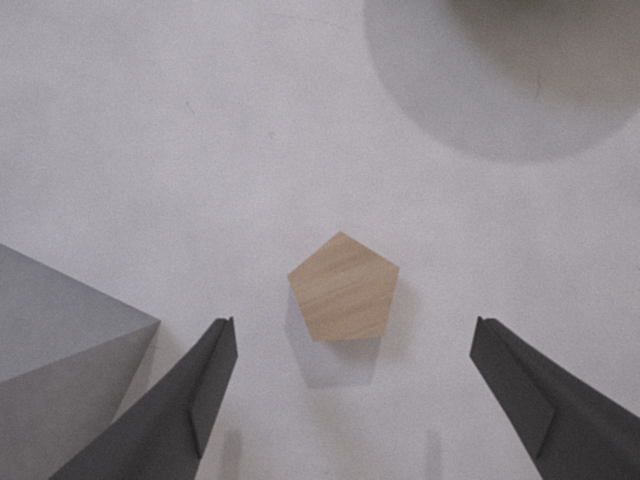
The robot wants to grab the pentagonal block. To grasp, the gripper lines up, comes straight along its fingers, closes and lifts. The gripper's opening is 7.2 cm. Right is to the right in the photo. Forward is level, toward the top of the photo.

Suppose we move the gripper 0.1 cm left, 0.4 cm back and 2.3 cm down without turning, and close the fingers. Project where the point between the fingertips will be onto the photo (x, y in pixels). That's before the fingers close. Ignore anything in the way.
[345, 331]

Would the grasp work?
Yes
